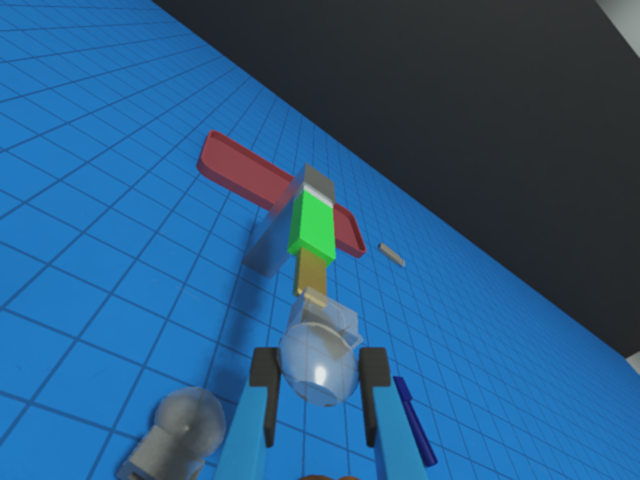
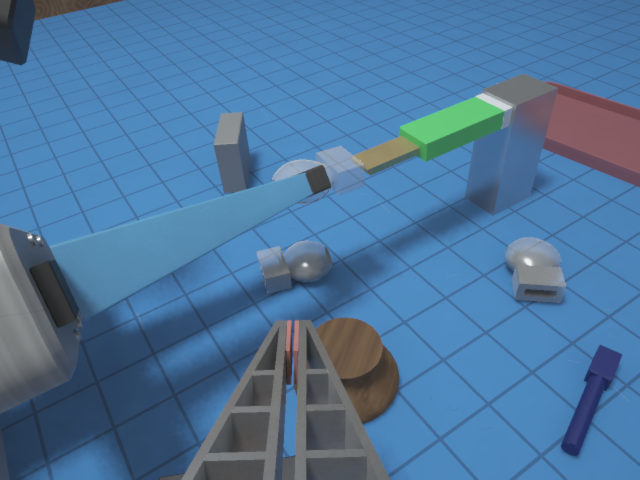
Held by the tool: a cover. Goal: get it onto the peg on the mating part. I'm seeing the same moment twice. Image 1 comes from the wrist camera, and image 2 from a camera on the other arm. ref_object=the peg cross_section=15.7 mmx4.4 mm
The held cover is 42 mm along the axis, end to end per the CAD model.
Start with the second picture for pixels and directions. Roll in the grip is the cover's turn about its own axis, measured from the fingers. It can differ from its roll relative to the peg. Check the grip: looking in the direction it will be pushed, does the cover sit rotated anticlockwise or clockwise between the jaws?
It sits rotated clockwise between the jaws.
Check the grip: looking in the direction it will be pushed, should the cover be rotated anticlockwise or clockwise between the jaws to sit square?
It should be rotated anticlockwise between the jaws.
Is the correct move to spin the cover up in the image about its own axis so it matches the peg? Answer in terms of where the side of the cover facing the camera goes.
no
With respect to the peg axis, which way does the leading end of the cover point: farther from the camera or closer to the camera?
closer
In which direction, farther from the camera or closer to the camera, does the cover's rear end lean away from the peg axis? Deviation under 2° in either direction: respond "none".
farther
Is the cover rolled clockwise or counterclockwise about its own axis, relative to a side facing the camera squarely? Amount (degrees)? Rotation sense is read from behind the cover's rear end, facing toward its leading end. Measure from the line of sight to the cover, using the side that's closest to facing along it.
clockwise, 31°
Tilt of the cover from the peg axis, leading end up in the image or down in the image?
down
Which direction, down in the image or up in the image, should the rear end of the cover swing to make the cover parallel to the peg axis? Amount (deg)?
down, 5°
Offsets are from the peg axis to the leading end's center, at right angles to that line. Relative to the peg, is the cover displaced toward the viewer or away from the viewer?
Toward the viewer
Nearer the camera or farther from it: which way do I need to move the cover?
Farther from it.
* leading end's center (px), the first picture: (324,310)
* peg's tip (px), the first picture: (309,301)
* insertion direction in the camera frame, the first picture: [0.00, -0.53, 0.85]
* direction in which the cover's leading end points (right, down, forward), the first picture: [0.08, -0.45, 0.89]
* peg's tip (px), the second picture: (359,166)
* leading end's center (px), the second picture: (352,165)
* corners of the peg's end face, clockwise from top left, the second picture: (352,158), (367,170), (367,173), (352,162)
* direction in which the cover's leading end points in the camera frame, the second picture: [0.90, -0.31, 0.32]
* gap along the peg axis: 7.4 mm
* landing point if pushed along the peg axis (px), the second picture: (364,161)
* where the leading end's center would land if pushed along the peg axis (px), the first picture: (324,298)
